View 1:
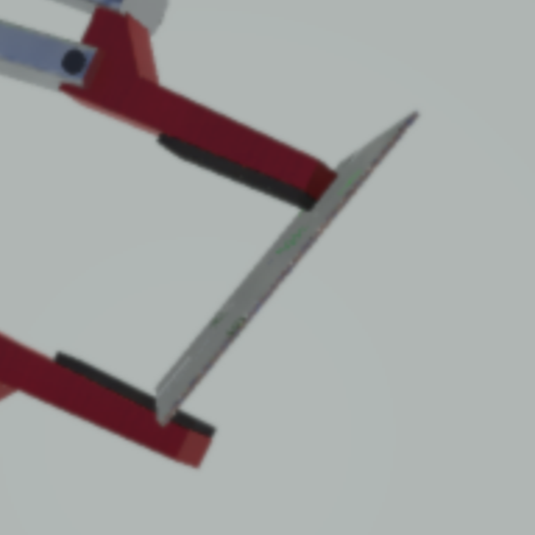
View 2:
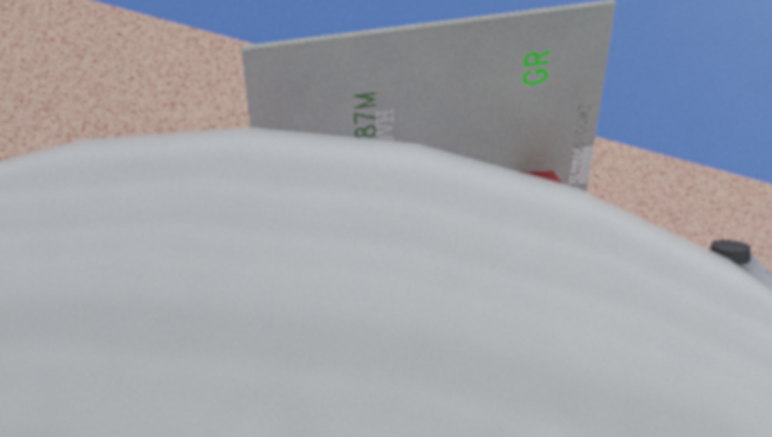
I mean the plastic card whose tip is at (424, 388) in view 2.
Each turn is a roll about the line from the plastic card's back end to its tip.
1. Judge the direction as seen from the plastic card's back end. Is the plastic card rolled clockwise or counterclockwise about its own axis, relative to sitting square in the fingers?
counterclockwise
